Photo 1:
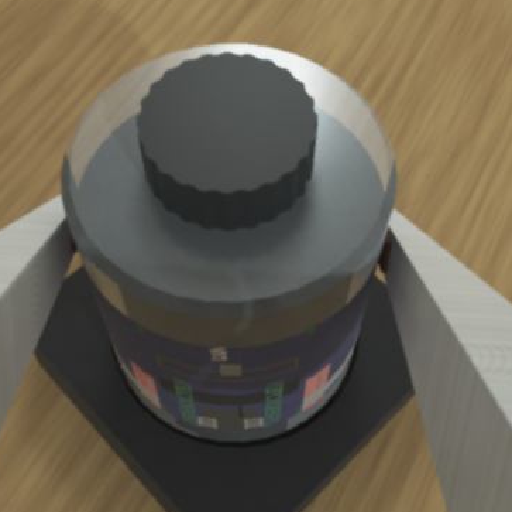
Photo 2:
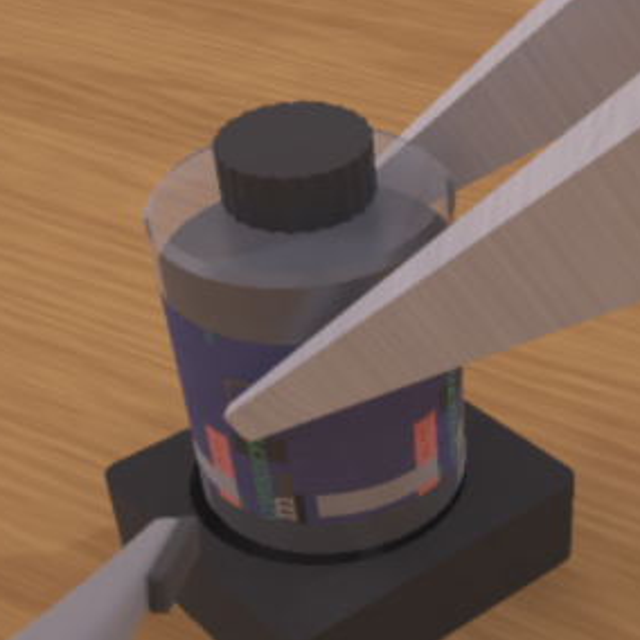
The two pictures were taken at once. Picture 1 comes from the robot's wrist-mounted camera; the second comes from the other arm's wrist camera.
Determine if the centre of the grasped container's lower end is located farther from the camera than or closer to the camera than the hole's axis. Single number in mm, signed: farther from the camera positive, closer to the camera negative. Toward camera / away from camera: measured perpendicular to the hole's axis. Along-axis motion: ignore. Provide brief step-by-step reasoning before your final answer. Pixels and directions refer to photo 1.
Photo 1: bottom at (235, 325), hole at (235, 322)
Photo 2: bottom at (335, 467), hole at (328, 472)
Let g be the gap along the axis, d the offset away from photo 1's camera, and s the offset to the right in photo 1
s ≈ 0.0 mm
In photo 1 it looks -0.9 mm out along the axis: 0.42 g + 0.91 d = -0.9
In photo 2 it looks 1.2 mm out along the axis: 0.79 g + 0.16 d + 0.59 s = 1.2
Solving: g = 1.9 mm, d = -1.9 mm
Answer: -1.9
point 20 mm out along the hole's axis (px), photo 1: (239, 289)
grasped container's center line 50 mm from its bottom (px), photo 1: (231, 228)
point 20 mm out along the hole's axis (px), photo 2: (321, 406)
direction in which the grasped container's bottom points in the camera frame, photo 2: [0.02, 0.70, 0.71]
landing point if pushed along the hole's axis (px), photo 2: (335, 473)
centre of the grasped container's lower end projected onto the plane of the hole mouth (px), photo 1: (235, 328)
